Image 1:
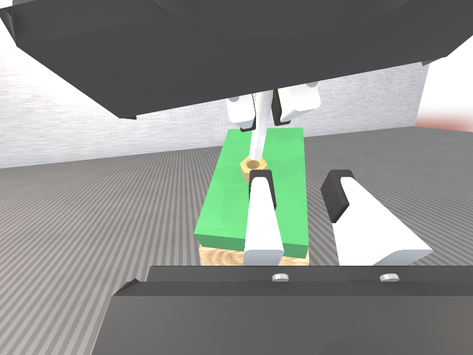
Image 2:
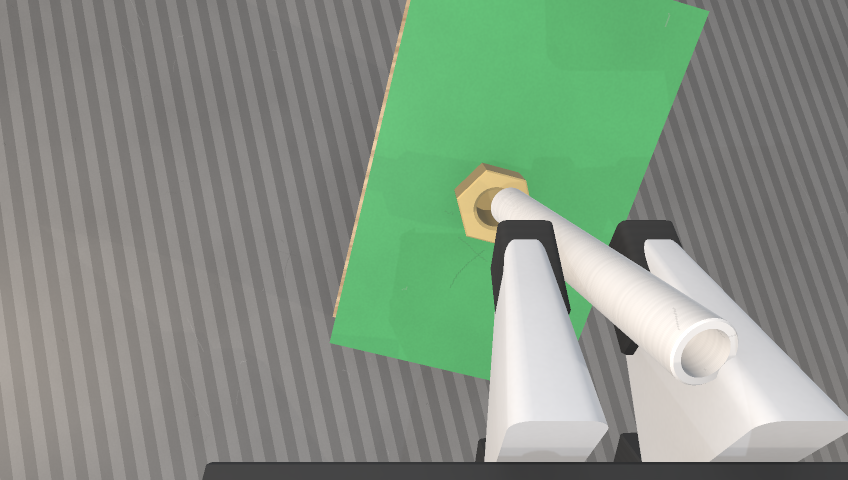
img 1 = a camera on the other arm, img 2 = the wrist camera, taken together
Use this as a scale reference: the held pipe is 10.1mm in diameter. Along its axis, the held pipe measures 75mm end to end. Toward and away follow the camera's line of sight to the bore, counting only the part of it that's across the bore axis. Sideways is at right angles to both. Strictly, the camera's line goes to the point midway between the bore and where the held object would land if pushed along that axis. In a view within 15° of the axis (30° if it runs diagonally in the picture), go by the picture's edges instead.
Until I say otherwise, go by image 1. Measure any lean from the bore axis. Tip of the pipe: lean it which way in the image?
Right
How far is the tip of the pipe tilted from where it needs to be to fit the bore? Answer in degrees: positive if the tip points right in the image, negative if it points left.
-11°
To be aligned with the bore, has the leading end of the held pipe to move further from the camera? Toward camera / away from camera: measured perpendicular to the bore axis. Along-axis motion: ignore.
No
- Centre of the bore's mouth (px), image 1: [253, 163]
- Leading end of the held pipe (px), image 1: [255, 156]
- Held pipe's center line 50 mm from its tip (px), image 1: [264, 96]
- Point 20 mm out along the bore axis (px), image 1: [250, 144]
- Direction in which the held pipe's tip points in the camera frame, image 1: [-0.04, 0.66, 0.75]
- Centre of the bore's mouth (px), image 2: [495, 209]
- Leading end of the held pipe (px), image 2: [509, 206]
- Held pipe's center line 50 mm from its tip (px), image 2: [608, 280]
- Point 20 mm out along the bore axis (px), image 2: [506, 229]
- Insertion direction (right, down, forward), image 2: [0.00, -0.30, 0.95]
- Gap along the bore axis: 5.7 mm
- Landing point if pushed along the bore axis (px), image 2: [505, 201]
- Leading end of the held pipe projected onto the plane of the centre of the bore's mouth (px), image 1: [256, 161]
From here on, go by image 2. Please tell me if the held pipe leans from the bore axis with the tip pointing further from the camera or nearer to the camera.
Nearer
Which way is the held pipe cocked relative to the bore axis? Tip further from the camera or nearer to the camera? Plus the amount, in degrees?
Nearer, 7°
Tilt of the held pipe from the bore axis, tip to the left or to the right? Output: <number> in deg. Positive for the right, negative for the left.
-9
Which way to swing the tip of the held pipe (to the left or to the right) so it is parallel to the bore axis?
Right
